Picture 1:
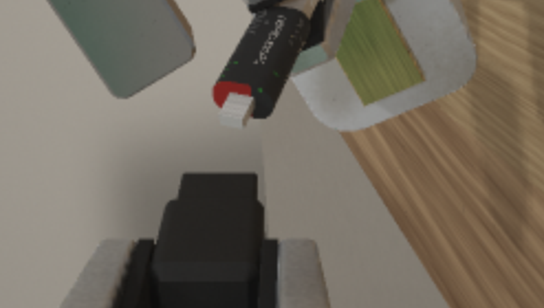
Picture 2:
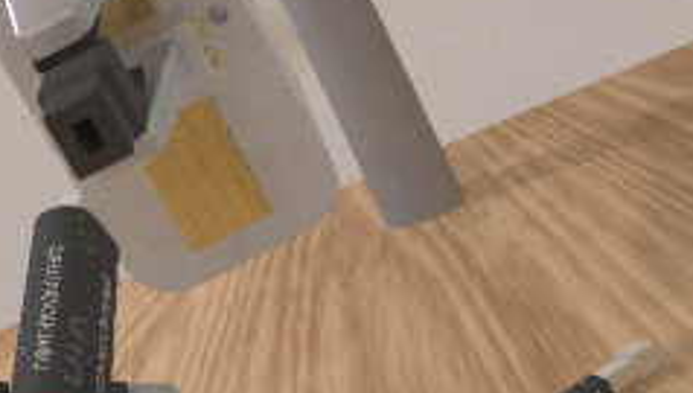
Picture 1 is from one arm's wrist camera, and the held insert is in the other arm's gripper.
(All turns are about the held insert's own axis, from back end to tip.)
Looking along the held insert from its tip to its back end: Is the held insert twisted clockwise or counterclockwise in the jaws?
clockwise
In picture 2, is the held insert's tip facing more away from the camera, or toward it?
away
